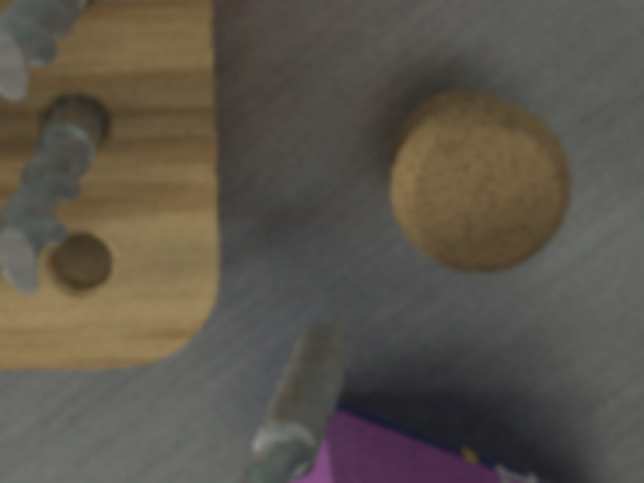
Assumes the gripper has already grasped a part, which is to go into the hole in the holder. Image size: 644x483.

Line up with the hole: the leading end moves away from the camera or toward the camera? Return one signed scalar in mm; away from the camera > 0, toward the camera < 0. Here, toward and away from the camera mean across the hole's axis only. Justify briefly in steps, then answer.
Leading end at [325, 345], hole at [82, 263]
Gap along the axis ≈ 4.3 mm
Pushed straight in, it lands at [323, 333]
Its miss has a component of 61.0 px away from the camera
Scale that way ≈ 7.58 px/mm
Offset = 61.0 / 7.58 = 8.0 mm
=> -8.0
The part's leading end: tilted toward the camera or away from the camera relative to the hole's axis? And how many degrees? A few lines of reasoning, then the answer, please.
If it were straight, the part would be seen about 20° from end-on
It's seen about 20° from end-on
Its back end leans 20 - 20 = 0°
=> 0°
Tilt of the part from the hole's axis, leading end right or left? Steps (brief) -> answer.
Leading end at [325, 345]
30 mm back along its center line: [290, 437]
If it were straight, that would be at [343, 442]
The difference has a component of 52.9 px left
At about 9.57 px/mm, that's 52.9 / 9.57 = 5.5 mm
Its back end leans asin(5.5 / 30) = 11° that way, so its leading end points right
=> Right
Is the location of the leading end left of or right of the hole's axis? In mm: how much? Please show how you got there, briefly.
Leading end at [325, 345], hole at [82, 263]
Gap along the axis ≈ 4.3 mm
Pushed straight in, it lands at [323, 333]
Its miss has a component of 243.5 px right
Scale that way ≈ 7.98 px/mm
Offset = 243.5 / 7.98 = 30.5 mm
=> Right, 30.5 mm
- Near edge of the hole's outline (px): [82, 234]
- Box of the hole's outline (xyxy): [51, 234, 112, 292]
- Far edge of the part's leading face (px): [324, 365]
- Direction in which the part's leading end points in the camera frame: [0.27, -0.24, 0.93]
